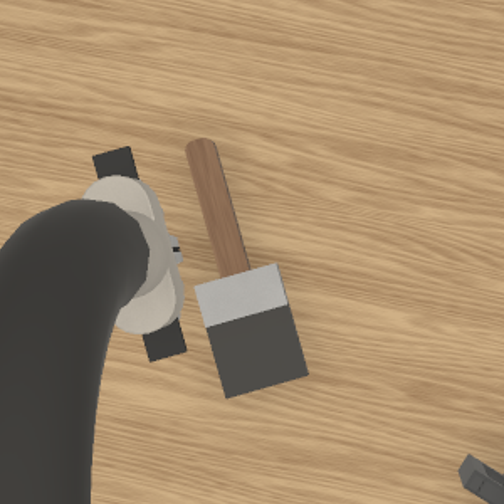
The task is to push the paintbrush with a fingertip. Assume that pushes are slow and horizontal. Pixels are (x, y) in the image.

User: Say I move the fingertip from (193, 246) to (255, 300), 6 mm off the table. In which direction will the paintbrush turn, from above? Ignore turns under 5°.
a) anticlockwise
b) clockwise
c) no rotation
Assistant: c
